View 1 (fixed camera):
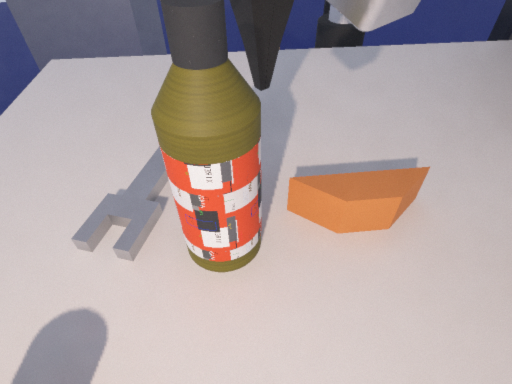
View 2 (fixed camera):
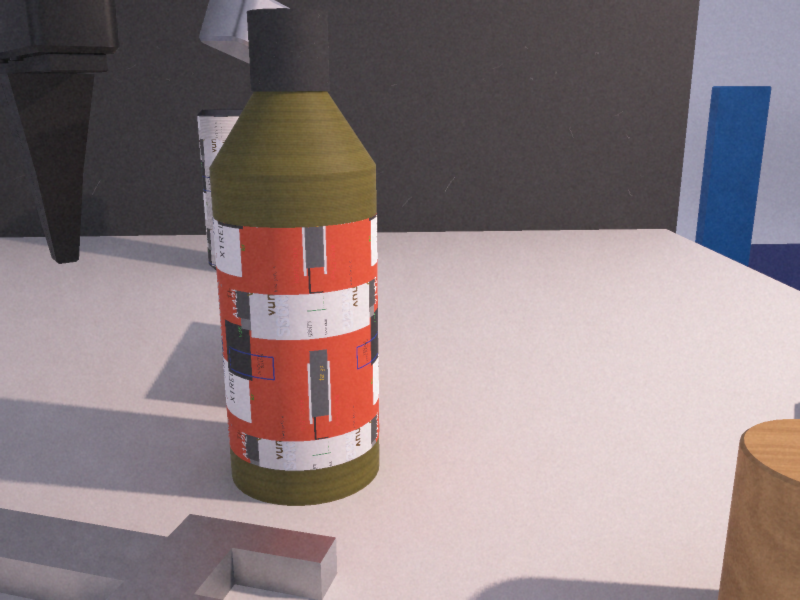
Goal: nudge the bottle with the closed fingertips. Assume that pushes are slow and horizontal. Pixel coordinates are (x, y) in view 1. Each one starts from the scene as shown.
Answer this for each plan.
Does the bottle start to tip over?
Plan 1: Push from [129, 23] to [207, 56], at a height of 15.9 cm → Yes.
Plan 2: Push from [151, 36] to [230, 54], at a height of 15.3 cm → Yes.
